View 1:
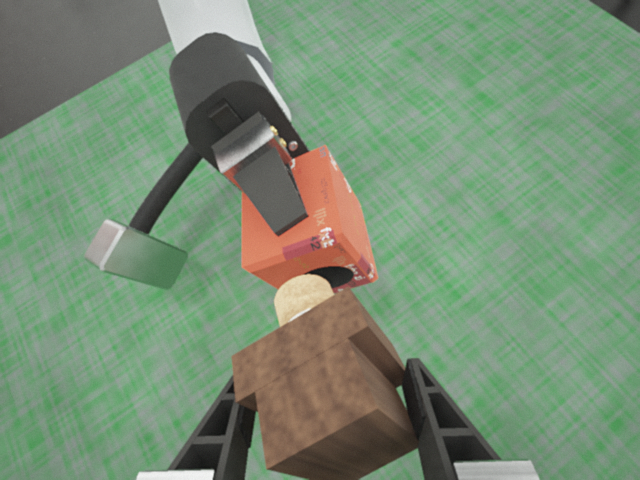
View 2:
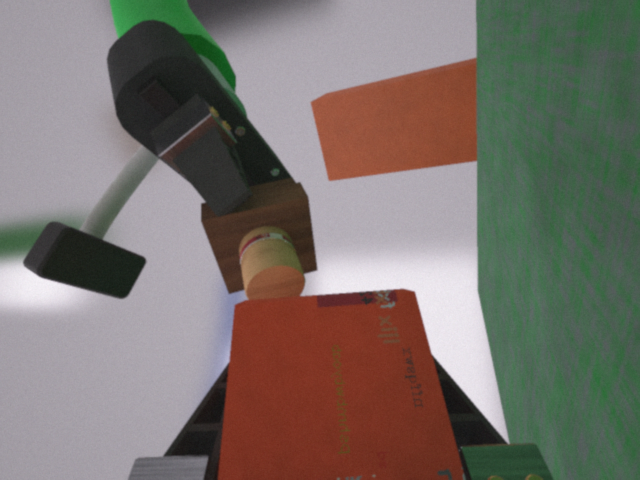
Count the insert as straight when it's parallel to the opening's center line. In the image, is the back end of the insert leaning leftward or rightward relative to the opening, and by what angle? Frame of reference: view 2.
Leftward, 12.4°
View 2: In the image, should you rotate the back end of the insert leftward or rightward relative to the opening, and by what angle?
Rightward, 12.4°
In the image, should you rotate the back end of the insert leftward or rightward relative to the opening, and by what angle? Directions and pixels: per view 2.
Rightward, 12.4°
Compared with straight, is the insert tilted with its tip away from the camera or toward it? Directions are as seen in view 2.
It's tilted with its tip toward the camera.
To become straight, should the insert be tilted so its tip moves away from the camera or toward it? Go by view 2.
It should be tilted so its tip moves away from the camera.
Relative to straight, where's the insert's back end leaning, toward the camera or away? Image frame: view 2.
It's leaning away from the camera.
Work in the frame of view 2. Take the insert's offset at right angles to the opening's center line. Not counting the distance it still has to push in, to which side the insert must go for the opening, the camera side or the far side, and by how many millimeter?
To the far side, 2 mm.
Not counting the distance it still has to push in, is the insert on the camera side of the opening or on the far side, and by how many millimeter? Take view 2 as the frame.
On the camera side, 2 mm.
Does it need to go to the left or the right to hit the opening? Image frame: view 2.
right
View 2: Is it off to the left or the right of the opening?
left
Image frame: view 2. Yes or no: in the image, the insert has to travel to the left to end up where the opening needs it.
No
